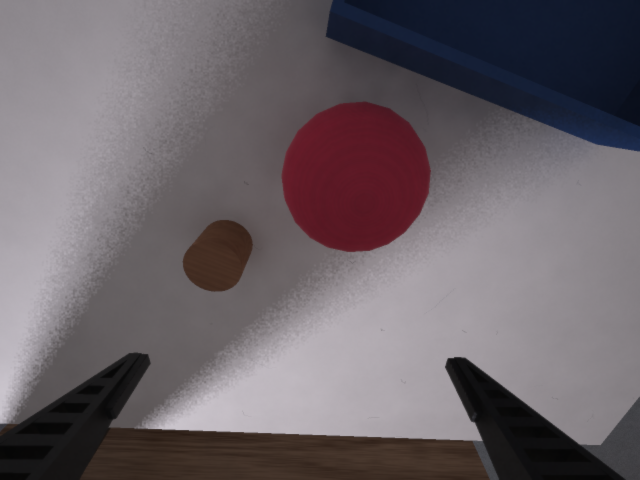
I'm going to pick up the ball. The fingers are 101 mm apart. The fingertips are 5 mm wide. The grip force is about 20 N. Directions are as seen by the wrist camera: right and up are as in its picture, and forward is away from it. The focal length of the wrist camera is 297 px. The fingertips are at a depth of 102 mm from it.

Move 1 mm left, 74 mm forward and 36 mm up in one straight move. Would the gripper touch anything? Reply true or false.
true

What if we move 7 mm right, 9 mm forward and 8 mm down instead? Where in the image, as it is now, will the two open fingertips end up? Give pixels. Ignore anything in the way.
[184, 368] and [455, 372]

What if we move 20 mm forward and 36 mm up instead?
[177, 250] and [425, 255]
